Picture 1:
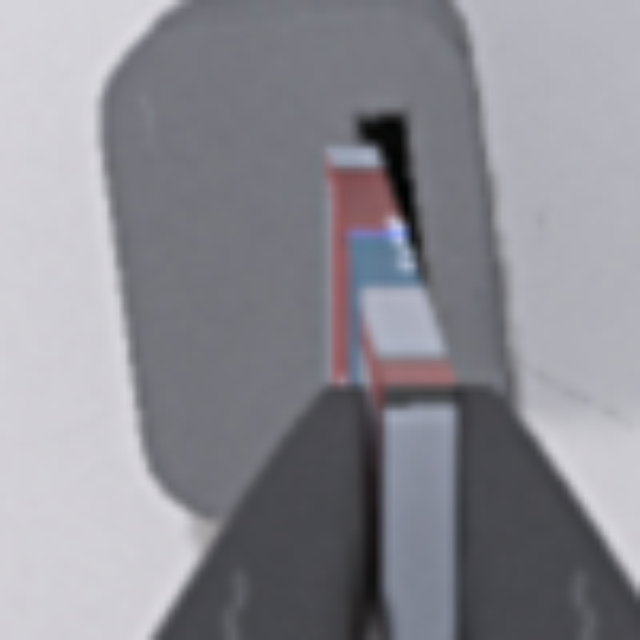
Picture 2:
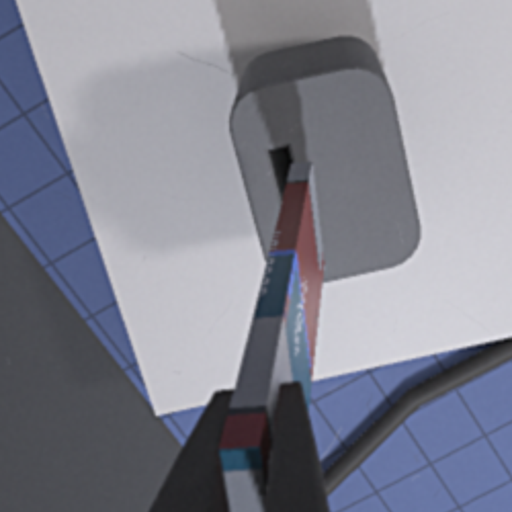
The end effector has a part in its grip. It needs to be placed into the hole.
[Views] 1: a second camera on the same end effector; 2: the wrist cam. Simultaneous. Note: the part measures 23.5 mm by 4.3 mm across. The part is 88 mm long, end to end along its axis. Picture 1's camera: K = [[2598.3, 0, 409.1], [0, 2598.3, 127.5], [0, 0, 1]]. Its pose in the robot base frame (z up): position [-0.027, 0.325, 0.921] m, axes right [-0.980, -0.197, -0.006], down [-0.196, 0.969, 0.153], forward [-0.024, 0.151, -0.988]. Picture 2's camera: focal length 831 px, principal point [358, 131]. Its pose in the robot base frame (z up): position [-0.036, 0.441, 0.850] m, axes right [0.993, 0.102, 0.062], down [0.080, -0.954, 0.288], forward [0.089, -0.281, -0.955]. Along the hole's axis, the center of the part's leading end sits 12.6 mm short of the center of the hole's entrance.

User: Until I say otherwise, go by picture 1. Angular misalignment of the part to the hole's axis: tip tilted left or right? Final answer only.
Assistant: Left

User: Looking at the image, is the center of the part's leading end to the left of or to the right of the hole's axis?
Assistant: Left

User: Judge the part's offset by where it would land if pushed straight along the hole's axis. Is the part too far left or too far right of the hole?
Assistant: left

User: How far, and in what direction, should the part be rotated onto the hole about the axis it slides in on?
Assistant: 7 degrees counterclockwise

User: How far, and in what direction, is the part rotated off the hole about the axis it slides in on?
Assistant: 7 degrees clockwise
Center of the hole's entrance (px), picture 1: [396, 239]
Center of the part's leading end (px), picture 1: [351, 274]
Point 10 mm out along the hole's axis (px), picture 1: [395, 260]
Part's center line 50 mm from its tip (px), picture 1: [382, 413]
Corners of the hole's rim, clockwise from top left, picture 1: [358, 120], [406, 114], [435, 357], [387, 362]
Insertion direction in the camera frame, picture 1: [0.01, -0.15, 0.99]
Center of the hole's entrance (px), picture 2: [290, 198]
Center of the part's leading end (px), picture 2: [308, 214]
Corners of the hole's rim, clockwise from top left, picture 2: [267, 151], [288, 146], [313, 243], [293, 247]
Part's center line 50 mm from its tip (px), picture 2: [286, 345]
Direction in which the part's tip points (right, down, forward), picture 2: [0.01, -0.30, 0.95]
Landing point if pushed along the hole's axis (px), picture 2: [308, 193]
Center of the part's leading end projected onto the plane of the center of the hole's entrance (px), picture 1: [355, 246]

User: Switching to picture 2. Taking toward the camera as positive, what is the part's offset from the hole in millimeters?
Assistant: 1.2 mm

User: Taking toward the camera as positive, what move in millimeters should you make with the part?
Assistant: -1.2 mm
